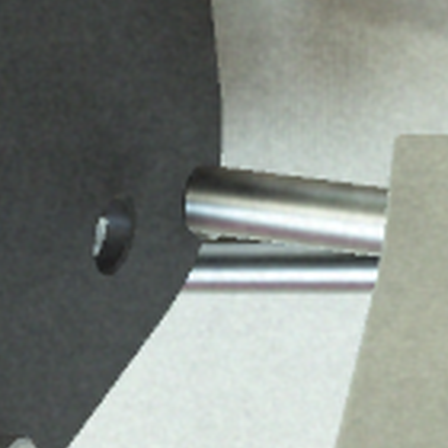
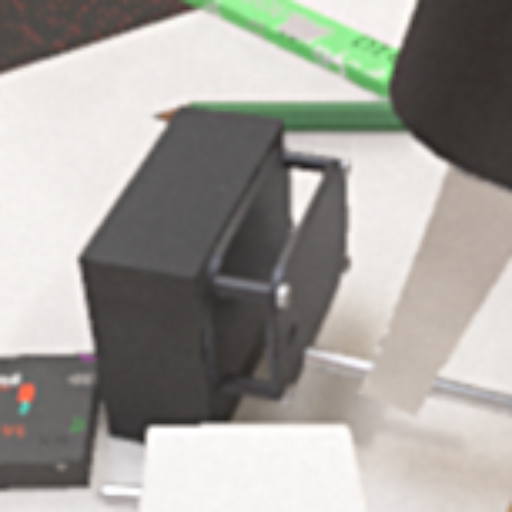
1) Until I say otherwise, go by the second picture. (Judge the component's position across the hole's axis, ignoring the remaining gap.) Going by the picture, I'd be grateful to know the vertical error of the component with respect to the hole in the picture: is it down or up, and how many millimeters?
Down, 5 mm

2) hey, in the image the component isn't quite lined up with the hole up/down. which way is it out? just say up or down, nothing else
down

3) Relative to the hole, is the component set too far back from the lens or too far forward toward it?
Too far back from the lens, 4 mm.

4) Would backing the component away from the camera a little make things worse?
Yes

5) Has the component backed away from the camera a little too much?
Yes

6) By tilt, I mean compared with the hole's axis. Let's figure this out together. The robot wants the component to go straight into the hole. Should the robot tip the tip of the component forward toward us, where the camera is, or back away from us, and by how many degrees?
Back away from us, 2 degrees.

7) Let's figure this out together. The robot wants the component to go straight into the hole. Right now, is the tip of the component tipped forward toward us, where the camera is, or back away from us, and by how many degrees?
Forward toward us, 2 degrees.

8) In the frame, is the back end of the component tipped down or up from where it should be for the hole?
down
